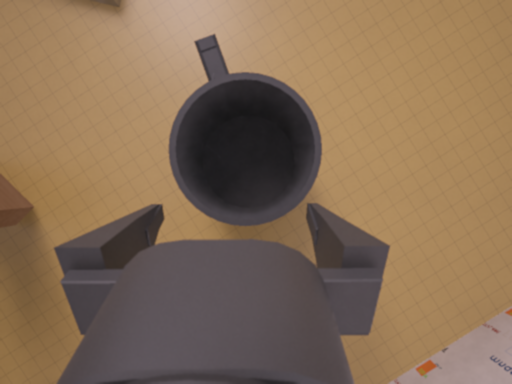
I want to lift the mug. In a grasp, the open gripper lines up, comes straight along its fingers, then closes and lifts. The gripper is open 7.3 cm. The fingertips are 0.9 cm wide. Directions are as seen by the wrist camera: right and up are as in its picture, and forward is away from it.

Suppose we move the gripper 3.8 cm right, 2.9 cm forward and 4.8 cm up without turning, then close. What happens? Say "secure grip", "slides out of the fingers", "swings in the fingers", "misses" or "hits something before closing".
secure grip

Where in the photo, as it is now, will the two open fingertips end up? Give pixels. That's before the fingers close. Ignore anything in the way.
[240, 129] and [360, 129]

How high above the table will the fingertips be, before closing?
4.4 cm
